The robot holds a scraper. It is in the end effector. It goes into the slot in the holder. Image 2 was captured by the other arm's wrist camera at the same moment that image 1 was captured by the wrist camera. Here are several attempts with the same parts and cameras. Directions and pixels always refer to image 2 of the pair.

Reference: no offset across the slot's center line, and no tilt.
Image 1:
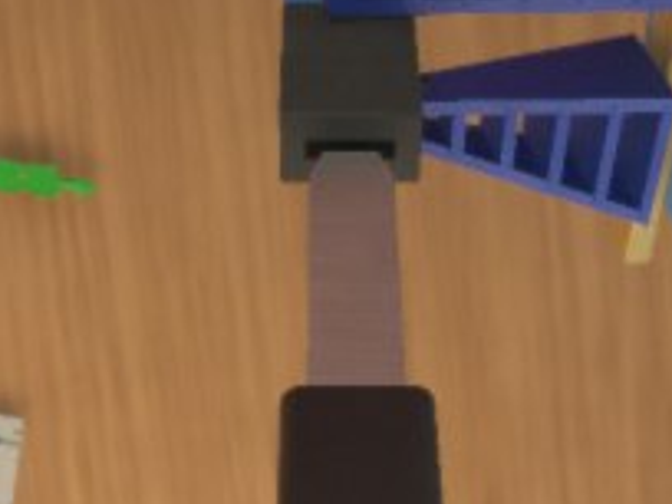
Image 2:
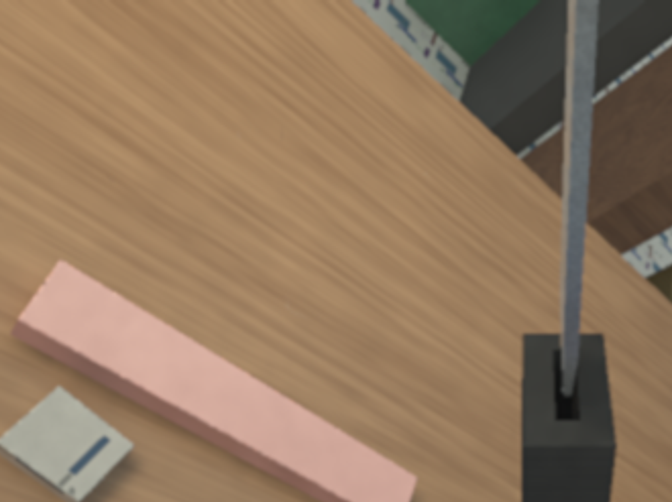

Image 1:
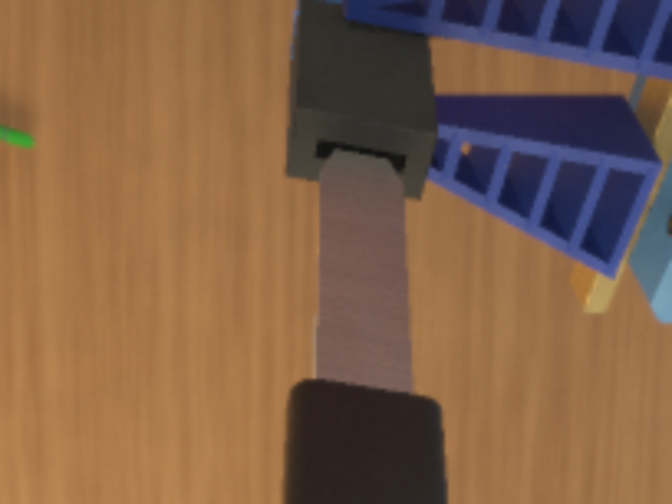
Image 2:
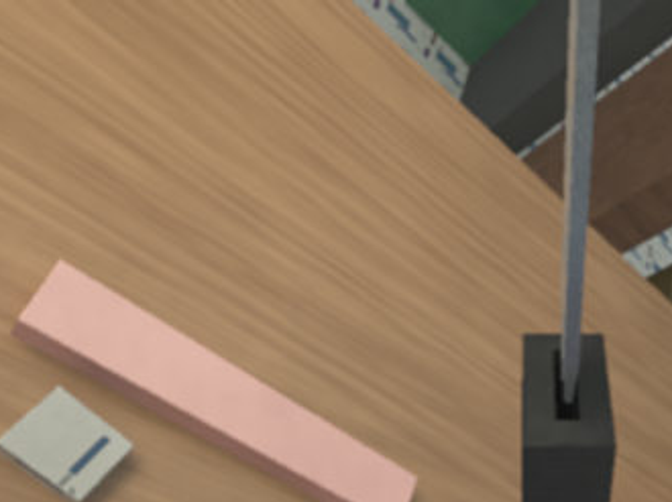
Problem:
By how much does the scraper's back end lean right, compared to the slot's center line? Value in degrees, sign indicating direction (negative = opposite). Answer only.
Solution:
0.0

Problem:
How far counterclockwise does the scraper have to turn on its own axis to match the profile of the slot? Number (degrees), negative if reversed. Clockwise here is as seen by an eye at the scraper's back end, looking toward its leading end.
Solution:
0.0

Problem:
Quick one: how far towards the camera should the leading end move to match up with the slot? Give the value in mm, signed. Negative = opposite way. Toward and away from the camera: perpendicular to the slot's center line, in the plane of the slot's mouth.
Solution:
0.0

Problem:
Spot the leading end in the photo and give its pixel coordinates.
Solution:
(567, 380)

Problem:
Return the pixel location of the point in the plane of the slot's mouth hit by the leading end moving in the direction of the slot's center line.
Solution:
(566, 383)

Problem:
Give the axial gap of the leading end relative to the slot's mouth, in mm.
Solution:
0.4

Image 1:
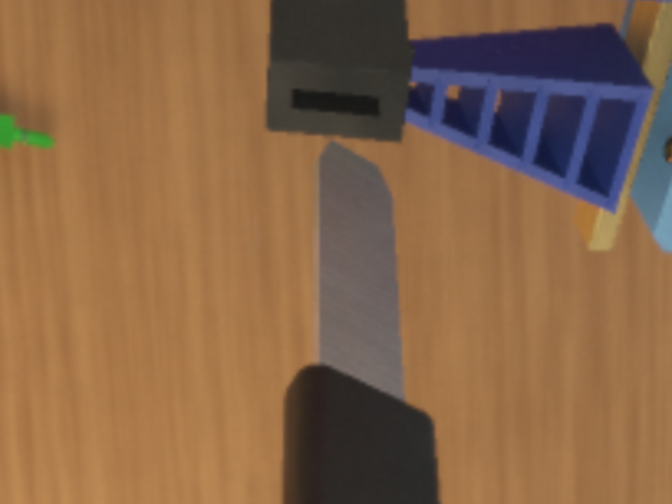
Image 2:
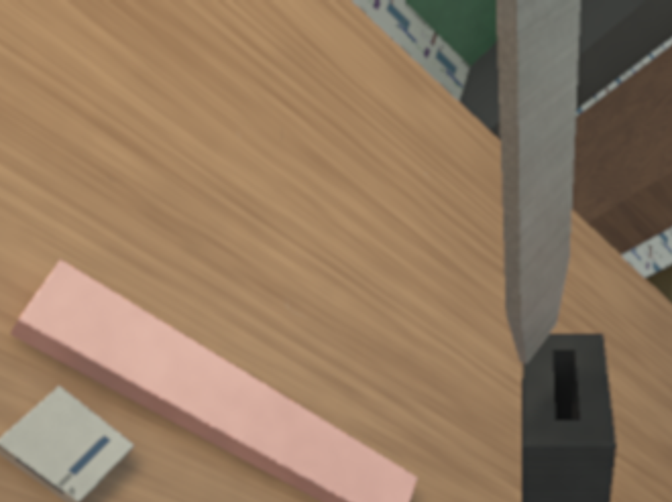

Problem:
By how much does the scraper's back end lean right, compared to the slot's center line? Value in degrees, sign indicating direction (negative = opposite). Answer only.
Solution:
0.0

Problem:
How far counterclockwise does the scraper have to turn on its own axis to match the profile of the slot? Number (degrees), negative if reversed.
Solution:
24.3

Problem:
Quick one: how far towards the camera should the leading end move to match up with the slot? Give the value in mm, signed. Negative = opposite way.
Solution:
-3.2

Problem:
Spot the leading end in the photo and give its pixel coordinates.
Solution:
(538, 342)

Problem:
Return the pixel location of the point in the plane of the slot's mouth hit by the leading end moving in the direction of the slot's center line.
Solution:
(538, 397)

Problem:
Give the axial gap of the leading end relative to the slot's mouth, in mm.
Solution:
8.9

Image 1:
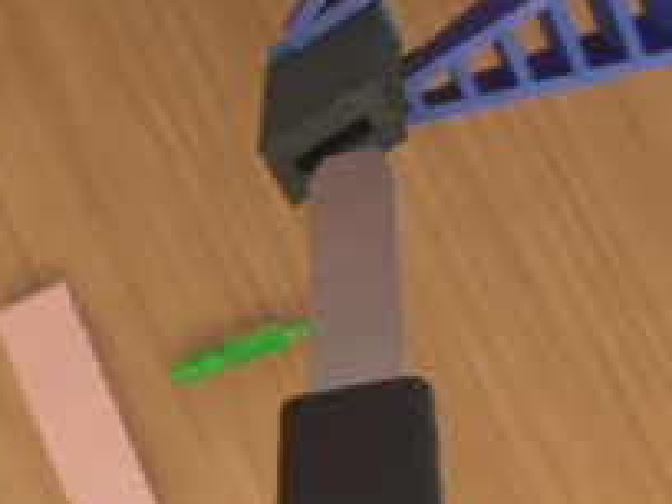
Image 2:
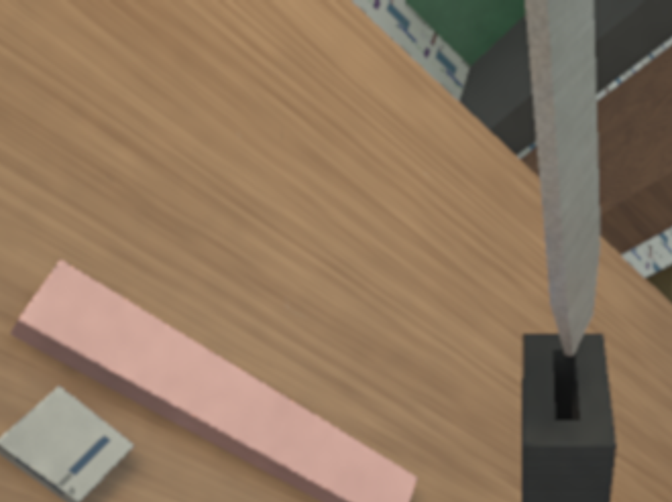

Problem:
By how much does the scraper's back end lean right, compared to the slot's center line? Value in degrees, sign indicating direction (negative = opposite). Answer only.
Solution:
-5.3

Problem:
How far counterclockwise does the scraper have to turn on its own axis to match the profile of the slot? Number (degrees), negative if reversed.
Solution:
18.2

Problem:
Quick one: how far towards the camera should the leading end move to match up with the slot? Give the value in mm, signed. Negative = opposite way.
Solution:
-4.3

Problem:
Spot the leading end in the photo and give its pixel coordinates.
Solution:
(579, 333)

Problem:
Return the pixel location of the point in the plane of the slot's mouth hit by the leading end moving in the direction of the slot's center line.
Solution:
(575, 404)

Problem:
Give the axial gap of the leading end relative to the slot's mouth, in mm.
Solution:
11.0
